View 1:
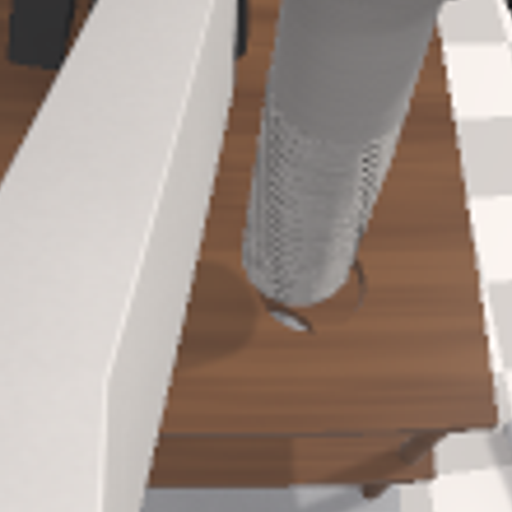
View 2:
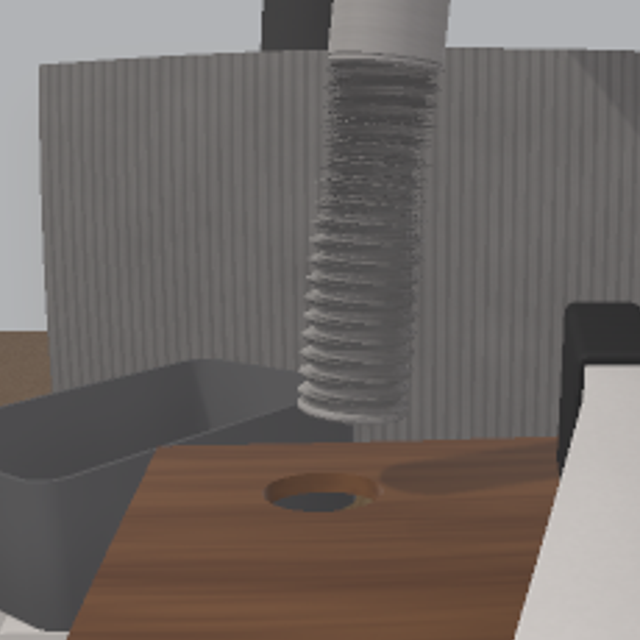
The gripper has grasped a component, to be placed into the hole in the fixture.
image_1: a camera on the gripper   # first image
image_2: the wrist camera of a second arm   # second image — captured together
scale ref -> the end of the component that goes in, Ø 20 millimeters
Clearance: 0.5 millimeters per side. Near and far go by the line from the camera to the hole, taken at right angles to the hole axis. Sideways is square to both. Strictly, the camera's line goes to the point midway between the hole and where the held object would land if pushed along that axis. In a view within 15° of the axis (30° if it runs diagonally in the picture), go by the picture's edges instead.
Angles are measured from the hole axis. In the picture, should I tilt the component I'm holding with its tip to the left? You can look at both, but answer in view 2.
No

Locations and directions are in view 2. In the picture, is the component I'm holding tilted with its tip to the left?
Yes
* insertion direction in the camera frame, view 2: [-0.01, 0.98, 0.21]
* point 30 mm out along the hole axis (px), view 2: (318,321)
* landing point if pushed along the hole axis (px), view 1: (281,286)

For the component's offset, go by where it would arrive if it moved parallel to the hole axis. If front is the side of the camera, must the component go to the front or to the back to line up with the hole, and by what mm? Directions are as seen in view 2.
To the front, 1.4 mm.
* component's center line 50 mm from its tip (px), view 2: (379,119)
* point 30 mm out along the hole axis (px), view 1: (348,209)
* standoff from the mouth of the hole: 14.0 mm
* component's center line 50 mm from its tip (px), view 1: (332,117)
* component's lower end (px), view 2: (352,411)
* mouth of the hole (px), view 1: (310,280)
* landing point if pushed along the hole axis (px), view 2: (353,487)
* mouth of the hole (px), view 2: (322,491)
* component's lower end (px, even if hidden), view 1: (296,256)

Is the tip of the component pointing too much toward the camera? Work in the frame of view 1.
No
